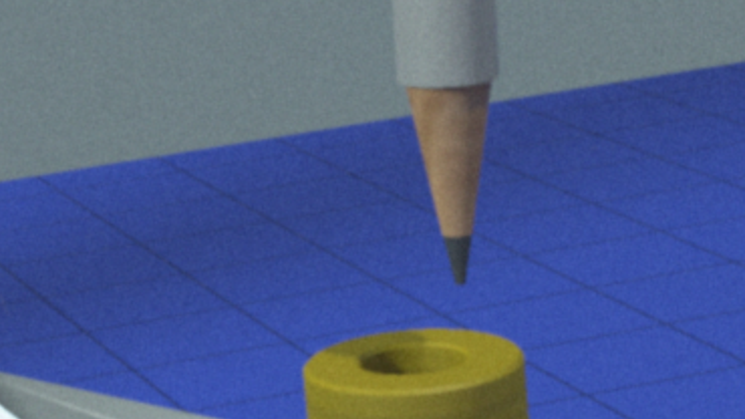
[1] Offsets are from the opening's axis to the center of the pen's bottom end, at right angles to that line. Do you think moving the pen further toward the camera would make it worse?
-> Yes
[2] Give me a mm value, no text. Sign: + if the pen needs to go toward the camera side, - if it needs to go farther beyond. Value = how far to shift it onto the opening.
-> -2.1
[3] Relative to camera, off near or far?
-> Near
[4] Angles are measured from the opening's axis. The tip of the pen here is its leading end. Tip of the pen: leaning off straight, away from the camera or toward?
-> Toward
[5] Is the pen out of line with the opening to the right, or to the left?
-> right
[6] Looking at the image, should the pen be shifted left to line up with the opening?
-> Yes
